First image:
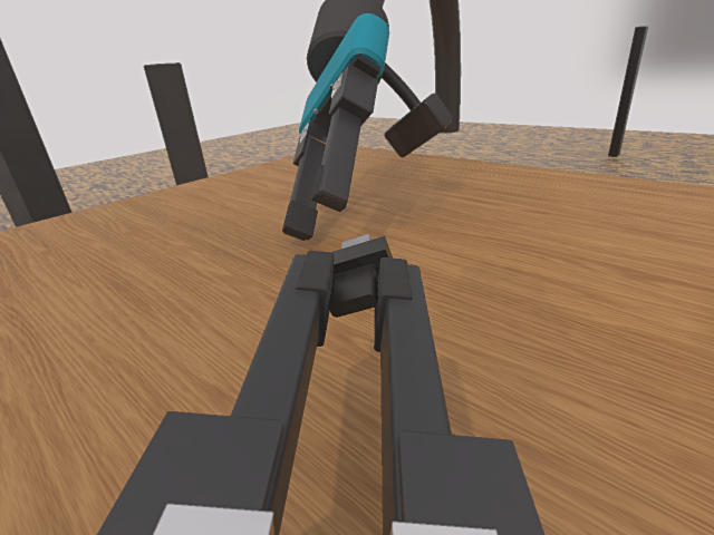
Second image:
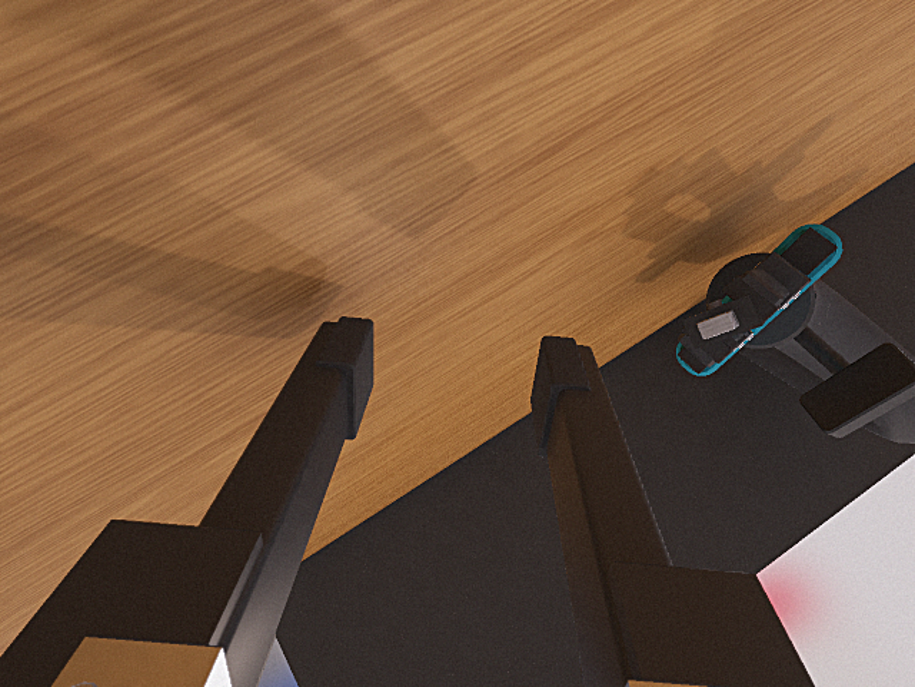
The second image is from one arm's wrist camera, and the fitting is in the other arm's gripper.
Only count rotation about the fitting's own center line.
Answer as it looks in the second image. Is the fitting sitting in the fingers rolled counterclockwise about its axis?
No
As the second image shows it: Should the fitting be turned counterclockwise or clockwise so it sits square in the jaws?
Counterclockwise
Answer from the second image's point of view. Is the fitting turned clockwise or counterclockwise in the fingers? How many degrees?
Clockwise, 24°
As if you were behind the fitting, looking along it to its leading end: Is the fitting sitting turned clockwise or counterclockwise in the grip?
Counterclockwise
